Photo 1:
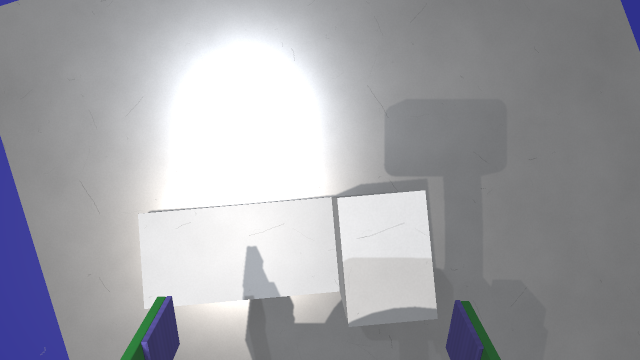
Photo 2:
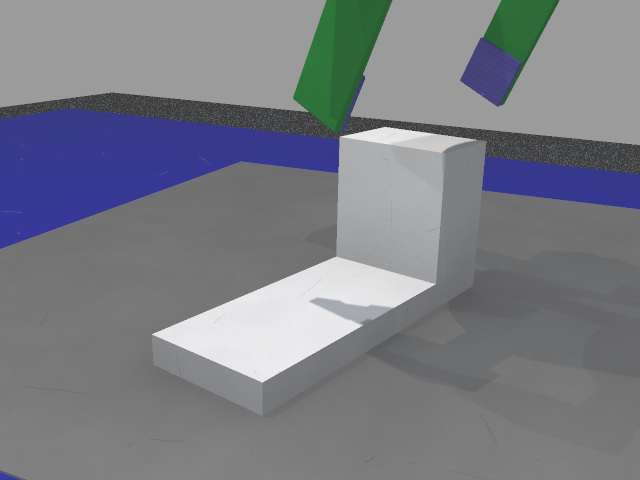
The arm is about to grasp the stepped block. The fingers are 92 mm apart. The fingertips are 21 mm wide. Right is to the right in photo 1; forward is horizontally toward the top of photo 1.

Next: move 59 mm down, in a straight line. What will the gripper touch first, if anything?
The stepped block

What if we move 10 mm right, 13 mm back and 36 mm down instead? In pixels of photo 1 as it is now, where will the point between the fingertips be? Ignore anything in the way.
[336, 323]

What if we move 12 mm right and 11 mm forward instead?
[349, 288]

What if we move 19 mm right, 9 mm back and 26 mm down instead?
[361, 322]

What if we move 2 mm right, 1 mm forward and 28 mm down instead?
[318, 296]
